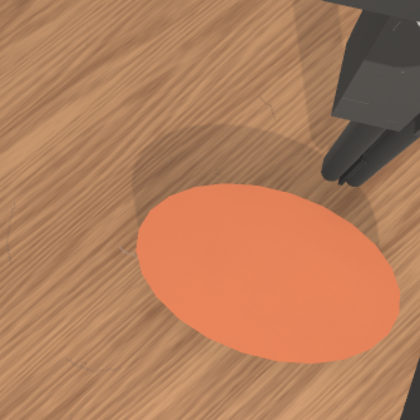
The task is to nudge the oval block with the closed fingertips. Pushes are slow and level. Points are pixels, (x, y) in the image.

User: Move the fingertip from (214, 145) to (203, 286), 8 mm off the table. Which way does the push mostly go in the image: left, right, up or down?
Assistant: down

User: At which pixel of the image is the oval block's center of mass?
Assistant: (265, 271)

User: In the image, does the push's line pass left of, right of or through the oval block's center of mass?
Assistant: Left of it

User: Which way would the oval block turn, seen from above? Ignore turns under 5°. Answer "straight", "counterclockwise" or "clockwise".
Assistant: counterclockwise
